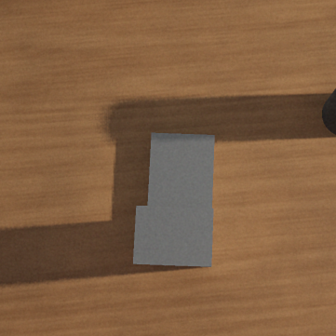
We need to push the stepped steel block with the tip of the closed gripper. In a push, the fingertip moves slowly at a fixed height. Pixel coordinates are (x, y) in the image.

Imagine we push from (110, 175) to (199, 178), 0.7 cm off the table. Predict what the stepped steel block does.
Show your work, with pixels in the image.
In the image, it goes mostly right.
The center of mass is at (177, 223).
The push's line passes above the center of mass.
Pushing right, above the center of mass, turns it clockwise.
Answer: It slides, and turns clockwise by about 40° (seen from above).
